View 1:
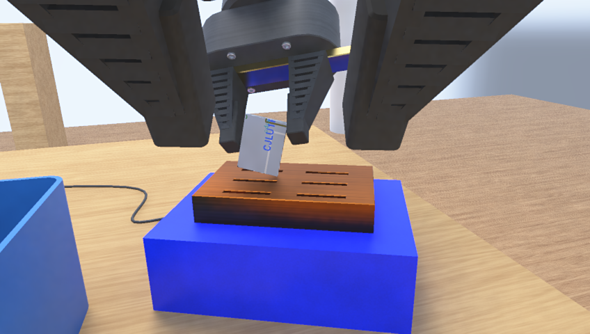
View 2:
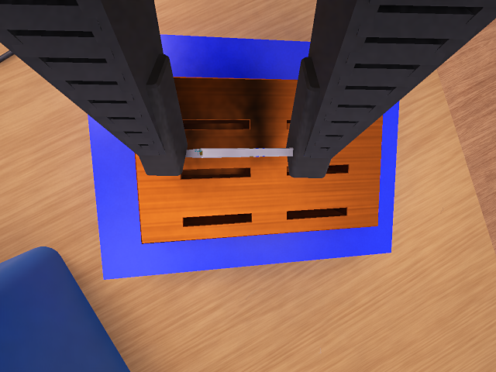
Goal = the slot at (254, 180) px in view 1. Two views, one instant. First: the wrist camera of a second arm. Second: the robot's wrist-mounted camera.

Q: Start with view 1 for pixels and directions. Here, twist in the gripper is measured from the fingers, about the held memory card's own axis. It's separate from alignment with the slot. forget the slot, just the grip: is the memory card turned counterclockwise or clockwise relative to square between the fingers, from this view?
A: counterclockwise

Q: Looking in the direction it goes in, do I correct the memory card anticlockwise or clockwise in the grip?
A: clockwise

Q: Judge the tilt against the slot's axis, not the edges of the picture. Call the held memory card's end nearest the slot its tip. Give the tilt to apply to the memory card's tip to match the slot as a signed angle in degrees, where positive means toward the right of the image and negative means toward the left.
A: +12°

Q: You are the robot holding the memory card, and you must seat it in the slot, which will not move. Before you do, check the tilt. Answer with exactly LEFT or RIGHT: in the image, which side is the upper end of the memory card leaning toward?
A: RIGHT

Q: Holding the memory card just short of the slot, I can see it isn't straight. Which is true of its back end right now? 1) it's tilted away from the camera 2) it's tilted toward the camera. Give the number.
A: 2

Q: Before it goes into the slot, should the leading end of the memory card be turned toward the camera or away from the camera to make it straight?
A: toward

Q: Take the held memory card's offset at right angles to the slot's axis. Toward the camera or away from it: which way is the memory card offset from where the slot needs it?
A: Away
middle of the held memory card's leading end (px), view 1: (257, 171)
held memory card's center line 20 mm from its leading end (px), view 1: (263, 138)
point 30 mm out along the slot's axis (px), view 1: (252, 128)
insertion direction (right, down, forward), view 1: [0.02, 0.95, 0.32]
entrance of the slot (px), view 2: (216, 173)
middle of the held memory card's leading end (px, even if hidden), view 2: (215, 153)
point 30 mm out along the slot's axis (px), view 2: (223, 183)
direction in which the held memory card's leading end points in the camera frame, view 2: [-0.37, -0.10, 0.92]
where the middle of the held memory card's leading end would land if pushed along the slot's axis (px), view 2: (215, 153)
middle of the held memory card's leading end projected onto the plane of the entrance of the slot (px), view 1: (257, 176)

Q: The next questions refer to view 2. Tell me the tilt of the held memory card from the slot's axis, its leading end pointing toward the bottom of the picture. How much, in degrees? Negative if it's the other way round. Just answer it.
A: 1
